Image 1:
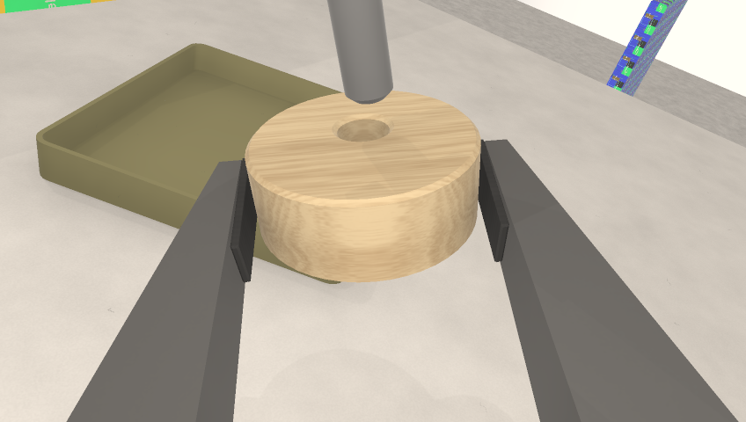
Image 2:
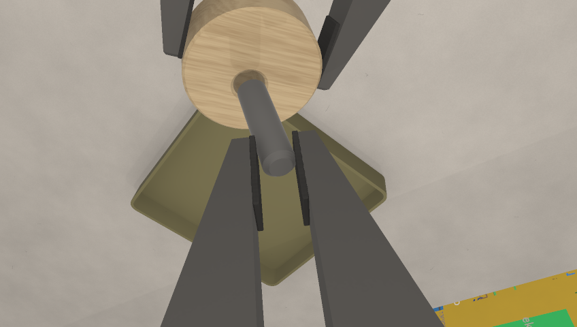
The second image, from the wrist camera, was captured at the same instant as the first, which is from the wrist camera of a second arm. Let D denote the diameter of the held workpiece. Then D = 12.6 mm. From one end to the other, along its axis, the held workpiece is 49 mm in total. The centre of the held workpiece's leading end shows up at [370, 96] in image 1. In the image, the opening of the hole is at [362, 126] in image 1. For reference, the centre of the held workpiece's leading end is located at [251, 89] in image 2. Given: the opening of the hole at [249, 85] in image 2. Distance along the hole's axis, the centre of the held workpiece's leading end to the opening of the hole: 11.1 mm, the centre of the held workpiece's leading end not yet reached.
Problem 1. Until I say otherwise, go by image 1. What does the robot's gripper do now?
Tilt the held workpiece's back end 5° to the right and 2° away from the viewer, pivoting on its tip. Move the held workpiece 2.5 mm to the left and 5.1 mm away from the viewer. Then guide it straight in.
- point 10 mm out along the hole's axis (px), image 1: [360, 93]
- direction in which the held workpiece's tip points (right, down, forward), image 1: [0.14, 0.78, 0.60]
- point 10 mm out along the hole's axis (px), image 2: [252, 98]
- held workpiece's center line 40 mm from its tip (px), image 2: [274, 150]
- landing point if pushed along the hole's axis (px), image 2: [247, 75]
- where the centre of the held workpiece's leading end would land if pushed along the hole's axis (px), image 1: [372, 134]
